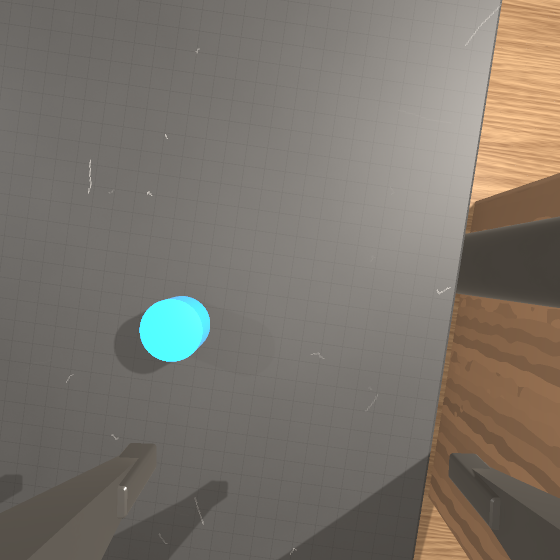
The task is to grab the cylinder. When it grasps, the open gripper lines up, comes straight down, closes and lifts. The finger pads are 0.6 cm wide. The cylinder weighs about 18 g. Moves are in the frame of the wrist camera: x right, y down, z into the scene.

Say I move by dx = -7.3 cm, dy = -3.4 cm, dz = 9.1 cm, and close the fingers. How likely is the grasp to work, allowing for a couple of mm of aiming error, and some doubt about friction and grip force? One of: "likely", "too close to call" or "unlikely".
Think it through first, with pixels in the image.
Open fingertips: (77, 322) and (247, 327)
Their height above the table: 1.1 cm
Way in: clear.
The fingers overlap it by 1.3 cm from their tips.
Width at the pads: 3.2 cm
Once gripped, the pads press on it head-on.
Weight: about 18 g
Center of mass: (176, 327), 0.1 cm horizontally from the middle of where it's gripped
The pads can hold that.
Answer: likely

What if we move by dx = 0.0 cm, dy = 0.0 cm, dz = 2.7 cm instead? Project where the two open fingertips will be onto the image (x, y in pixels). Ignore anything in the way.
(178, 424) and (418, 432)

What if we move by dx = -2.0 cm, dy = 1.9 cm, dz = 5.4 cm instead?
(150, 443) and (354, 449)
